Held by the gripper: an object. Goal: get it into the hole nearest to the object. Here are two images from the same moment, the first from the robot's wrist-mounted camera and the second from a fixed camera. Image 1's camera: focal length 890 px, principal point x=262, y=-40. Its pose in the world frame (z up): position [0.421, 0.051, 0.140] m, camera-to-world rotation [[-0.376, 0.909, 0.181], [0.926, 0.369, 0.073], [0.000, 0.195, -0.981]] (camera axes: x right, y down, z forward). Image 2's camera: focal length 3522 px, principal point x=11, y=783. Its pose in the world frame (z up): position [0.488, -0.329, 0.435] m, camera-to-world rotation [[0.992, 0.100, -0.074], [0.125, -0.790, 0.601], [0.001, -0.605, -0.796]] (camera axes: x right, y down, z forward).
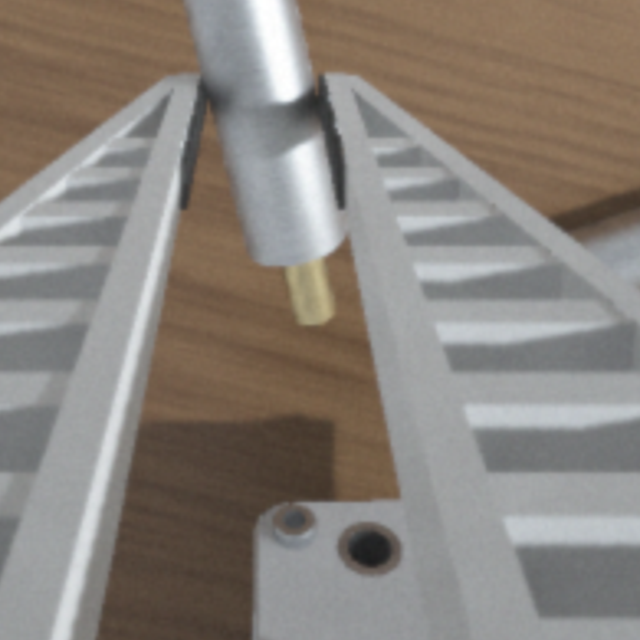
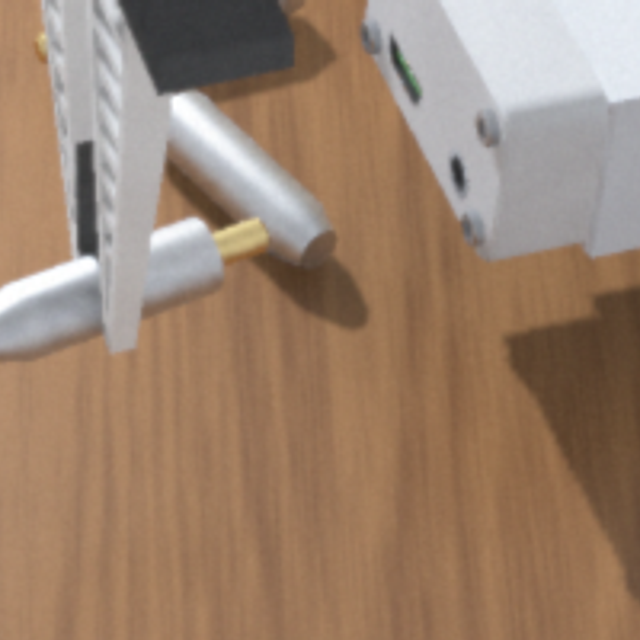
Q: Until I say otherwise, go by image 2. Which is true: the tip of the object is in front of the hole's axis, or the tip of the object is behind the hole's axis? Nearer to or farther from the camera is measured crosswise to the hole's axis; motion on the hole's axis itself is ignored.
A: in front
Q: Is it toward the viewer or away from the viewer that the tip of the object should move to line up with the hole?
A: away
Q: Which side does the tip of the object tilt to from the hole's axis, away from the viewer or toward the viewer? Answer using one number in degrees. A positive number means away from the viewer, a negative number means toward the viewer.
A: 8.5
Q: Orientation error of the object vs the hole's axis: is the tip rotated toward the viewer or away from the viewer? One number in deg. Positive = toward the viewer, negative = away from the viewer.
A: -8.5
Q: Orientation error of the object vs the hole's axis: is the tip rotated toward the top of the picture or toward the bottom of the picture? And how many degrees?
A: 7.7 degrees up
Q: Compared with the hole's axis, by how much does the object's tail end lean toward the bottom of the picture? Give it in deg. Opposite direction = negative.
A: 7.7
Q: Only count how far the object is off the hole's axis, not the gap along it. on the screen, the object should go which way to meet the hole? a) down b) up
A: b
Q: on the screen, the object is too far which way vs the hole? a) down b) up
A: a
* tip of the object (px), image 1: x=315, y=317
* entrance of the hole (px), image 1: x=369, y=548
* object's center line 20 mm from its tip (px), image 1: x=279, y=168
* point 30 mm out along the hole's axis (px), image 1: x=369, y=345
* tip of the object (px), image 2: x=263, y=233
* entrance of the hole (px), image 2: x=458, y=173
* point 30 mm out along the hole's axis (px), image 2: x=283, y=209
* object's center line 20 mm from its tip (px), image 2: x=154, y=273
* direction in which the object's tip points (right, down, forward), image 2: [0.88, -0.36, 0.29]
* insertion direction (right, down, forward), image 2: [0.96, -0.22, 0.17]
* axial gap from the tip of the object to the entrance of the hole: 35.9 mm
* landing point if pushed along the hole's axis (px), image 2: x=475, y=189
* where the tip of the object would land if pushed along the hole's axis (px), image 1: x=319, y=566
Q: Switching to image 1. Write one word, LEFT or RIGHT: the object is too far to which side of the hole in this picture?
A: LEFT
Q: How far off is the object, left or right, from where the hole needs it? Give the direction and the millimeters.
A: 6.6 mm left
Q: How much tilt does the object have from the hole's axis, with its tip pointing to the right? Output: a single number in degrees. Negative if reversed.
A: 11.4
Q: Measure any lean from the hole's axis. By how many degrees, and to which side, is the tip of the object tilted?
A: 11.4° to the right
